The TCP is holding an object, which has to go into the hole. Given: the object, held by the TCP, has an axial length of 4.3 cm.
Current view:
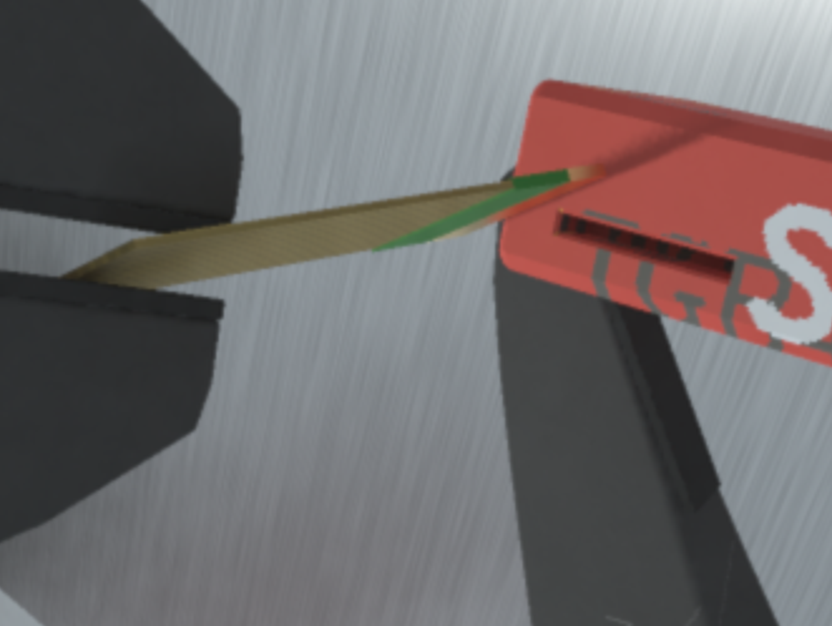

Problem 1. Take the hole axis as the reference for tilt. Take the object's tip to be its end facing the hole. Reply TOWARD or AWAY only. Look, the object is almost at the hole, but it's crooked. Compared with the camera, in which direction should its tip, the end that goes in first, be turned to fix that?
AWAY
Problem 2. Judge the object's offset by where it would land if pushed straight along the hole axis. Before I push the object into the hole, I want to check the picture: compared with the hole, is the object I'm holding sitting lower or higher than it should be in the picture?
higher
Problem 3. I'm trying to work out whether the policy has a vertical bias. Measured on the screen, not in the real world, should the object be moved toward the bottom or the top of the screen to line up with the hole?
Bottom
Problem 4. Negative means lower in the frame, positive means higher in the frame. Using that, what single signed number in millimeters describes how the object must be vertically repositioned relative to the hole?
-3 mm
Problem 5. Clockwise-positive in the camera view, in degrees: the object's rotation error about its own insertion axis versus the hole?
-30.1°
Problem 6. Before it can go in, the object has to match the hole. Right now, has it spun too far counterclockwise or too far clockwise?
counterclockwise
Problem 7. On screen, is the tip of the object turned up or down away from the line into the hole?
up
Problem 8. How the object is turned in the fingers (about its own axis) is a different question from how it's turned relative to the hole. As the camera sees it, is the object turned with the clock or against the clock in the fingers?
against
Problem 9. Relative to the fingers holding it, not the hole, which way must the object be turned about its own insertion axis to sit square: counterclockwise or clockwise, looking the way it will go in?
Clockwise
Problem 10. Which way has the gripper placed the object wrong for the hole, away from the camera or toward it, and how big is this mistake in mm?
Away from the camera, 8 mm.
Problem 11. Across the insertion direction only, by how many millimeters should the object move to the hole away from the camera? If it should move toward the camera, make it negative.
-8 mm
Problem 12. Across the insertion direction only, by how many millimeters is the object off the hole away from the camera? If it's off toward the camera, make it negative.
+8 mm
